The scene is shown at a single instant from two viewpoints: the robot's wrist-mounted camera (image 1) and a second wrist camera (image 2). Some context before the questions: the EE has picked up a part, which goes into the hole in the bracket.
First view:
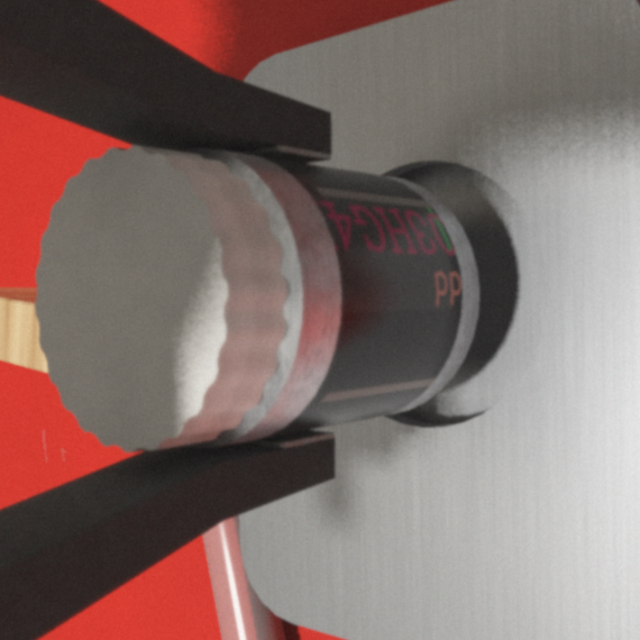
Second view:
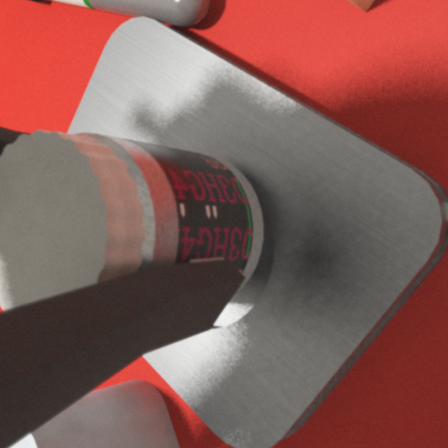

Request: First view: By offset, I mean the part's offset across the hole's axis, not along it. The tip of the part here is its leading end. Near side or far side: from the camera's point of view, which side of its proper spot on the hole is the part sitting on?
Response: Far side

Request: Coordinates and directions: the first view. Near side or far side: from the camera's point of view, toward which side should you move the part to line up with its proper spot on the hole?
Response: Near side
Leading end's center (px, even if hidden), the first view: [377, 296]
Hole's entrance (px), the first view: [419, 295]
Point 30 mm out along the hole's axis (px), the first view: [328, 296]
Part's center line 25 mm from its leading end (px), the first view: [298, 297]
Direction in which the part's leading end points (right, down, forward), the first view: [0.69, -0.05, 0.72]
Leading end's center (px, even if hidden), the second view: [196, 231]
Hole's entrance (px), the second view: [197, 247]
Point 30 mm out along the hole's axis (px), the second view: [139, 249]
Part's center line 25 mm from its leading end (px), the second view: [147, 231]
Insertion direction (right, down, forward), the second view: [0.67, -0.03, 0.74]
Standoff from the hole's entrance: 6.0 mm
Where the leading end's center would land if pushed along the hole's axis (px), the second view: [206, 231]
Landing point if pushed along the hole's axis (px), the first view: [394, 296]

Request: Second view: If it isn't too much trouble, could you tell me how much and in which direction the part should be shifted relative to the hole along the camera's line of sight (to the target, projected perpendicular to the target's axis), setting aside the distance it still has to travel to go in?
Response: 3.7 mm away from the camera

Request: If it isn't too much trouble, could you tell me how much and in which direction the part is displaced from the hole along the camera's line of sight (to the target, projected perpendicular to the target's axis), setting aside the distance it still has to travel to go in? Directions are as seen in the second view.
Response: 3.7 mm toward the camera
